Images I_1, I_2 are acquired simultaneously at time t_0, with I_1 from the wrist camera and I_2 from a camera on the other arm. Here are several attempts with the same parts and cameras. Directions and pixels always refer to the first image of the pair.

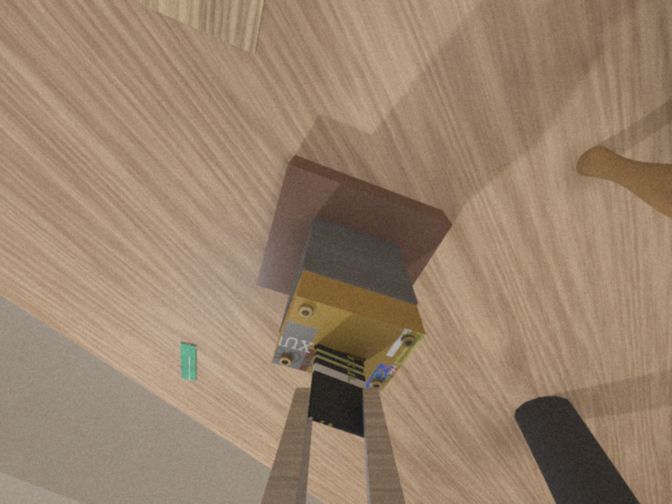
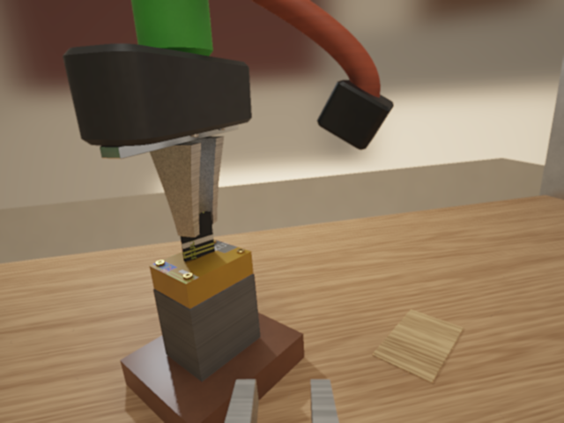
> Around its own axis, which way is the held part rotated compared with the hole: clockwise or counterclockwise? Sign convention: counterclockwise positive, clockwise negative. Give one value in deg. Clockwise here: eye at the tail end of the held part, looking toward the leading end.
-9.0
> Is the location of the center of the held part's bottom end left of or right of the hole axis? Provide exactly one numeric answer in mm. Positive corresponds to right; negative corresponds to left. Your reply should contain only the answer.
0
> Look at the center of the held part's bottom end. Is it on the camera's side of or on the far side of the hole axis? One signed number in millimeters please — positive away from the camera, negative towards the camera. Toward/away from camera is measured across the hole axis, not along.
0
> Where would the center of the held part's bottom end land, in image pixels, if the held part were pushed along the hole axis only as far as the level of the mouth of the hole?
(340, 353)

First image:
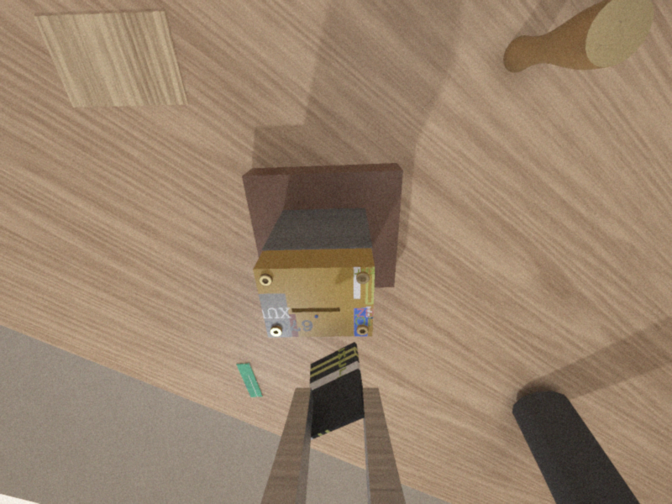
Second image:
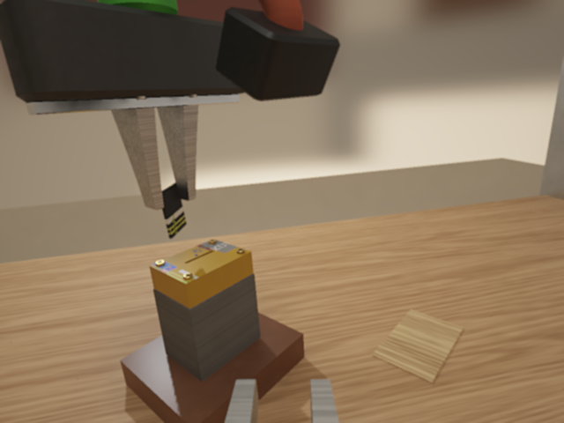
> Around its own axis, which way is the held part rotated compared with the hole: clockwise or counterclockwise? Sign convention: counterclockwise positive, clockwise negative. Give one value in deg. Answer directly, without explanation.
31.8
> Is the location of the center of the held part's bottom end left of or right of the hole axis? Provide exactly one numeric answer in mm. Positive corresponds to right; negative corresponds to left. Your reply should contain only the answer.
10
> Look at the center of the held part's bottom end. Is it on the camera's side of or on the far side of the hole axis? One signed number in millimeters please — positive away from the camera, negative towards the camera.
6
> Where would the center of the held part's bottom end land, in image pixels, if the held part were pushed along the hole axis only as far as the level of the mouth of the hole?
(334, 320)

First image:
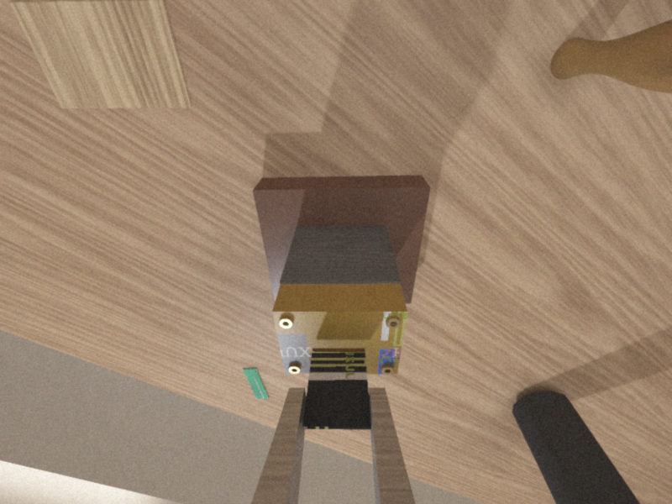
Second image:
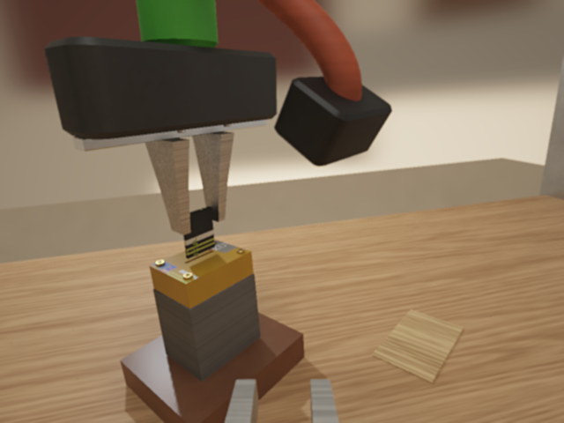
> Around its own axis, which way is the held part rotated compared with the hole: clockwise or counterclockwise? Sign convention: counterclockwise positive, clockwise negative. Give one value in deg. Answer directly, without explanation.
1.0
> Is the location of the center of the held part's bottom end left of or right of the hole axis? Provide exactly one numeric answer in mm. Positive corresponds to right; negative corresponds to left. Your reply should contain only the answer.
0
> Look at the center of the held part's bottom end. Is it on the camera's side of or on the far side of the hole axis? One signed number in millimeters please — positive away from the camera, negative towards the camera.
-3
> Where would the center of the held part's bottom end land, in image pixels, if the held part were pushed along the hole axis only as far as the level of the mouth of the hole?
(338, 346)
